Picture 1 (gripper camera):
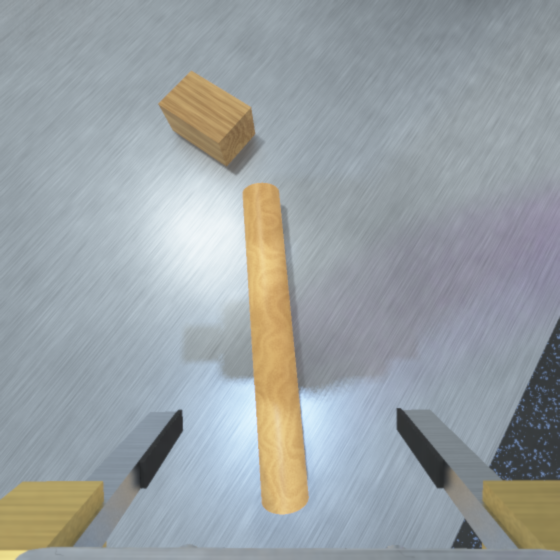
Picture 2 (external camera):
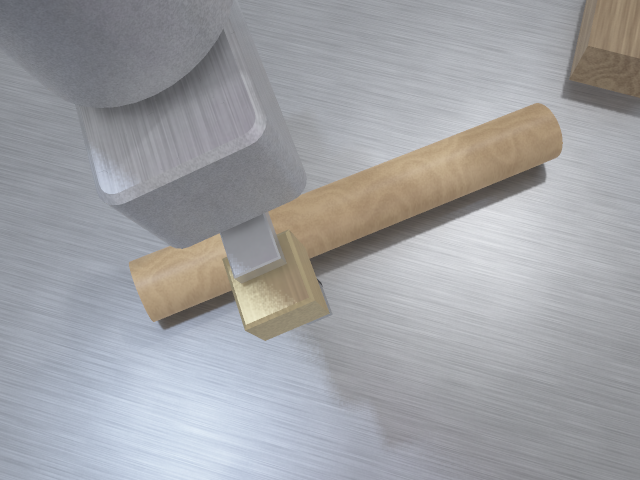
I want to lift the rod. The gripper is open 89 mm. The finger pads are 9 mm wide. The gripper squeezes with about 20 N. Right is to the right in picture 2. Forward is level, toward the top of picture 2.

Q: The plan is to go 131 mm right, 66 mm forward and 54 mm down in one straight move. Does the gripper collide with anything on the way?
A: No.
